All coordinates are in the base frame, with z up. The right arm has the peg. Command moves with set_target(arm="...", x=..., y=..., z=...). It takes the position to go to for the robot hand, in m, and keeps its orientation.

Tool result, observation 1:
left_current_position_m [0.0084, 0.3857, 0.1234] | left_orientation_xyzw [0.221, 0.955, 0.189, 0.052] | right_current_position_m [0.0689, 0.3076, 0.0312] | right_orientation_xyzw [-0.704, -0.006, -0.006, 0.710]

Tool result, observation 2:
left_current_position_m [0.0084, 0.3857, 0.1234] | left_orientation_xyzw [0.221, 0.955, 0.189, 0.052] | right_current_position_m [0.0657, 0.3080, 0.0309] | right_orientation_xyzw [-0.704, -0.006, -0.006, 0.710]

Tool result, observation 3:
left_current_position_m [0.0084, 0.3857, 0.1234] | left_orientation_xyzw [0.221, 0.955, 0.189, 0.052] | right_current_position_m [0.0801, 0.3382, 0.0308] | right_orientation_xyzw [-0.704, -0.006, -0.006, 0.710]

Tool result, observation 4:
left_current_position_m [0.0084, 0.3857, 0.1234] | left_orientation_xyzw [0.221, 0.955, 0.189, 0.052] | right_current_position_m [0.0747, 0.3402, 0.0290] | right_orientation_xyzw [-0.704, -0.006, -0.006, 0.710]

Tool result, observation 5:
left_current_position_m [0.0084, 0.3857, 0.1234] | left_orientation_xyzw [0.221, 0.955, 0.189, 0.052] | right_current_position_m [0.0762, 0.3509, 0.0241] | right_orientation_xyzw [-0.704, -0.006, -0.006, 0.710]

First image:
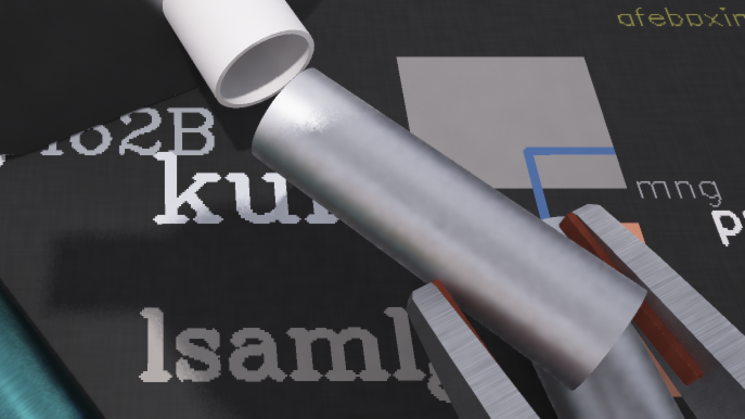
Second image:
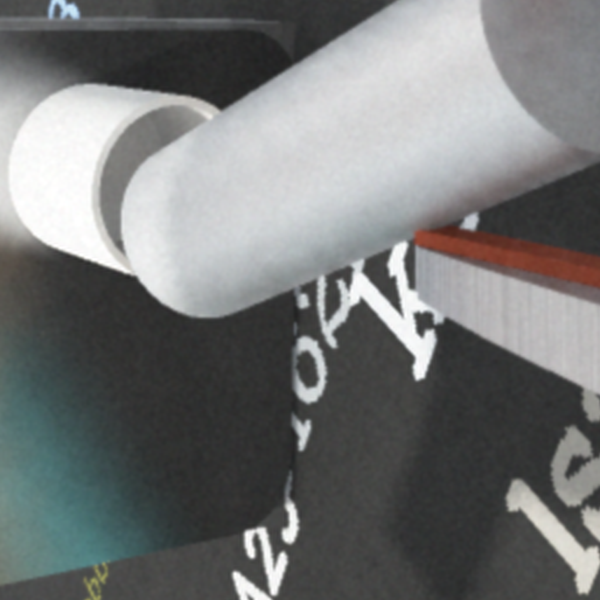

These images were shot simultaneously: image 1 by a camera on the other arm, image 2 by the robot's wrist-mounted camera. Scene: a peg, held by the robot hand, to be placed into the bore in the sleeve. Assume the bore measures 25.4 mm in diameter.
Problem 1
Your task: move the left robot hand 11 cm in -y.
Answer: set_target(arm="left", x=0.0084, y=0.2757, z=0.1234)

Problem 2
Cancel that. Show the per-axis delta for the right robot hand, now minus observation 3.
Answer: [-0.0039, 0.0127, -0.0067]
